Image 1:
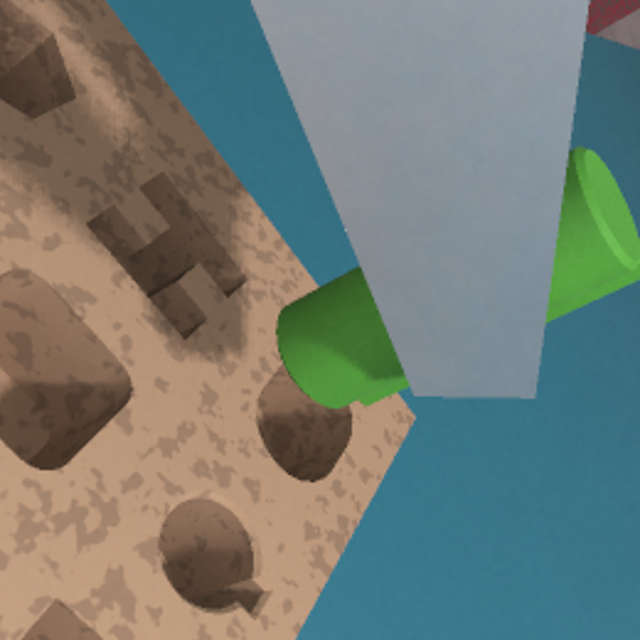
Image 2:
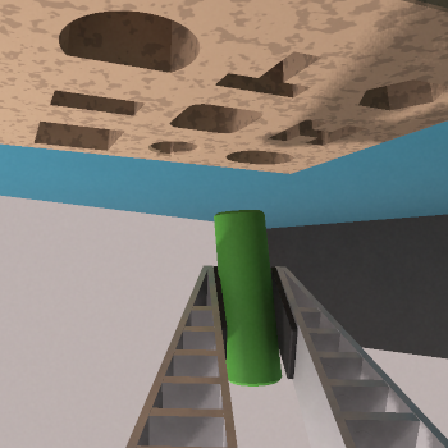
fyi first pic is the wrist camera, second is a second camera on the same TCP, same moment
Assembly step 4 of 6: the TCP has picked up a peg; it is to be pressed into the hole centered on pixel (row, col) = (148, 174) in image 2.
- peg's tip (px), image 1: [313, 357]
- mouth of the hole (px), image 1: [212, 551]
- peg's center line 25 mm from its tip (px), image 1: [451, 287]
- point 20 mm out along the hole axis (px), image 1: [308, 516]
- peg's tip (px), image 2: [238, 212]
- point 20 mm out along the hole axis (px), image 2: [173, 202]
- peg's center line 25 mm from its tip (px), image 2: [246, 291]
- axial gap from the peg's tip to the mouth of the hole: 24 mm
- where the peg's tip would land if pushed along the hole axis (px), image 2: [236, 143]
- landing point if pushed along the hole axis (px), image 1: [204, 409]
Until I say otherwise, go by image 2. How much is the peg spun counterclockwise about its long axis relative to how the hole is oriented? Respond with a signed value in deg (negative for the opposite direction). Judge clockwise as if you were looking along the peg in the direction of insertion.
20
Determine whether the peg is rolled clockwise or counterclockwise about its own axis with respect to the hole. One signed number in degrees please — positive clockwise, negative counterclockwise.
-20
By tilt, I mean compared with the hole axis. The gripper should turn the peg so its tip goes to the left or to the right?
So the tip goes to the right.
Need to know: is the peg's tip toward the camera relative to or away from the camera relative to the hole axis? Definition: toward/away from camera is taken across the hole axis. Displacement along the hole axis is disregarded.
toward
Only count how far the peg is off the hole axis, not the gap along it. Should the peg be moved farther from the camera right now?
Yes
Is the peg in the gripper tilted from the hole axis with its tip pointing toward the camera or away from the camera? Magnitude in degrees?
2° toward
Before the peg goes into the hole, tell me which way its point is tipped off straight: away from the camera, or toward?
Toward
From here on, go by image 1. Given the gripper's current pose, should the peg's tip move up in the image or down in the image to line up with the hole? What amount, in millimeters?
21 mm down
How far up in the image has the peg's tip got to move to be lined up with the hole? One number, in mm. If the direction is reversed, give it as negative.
-21
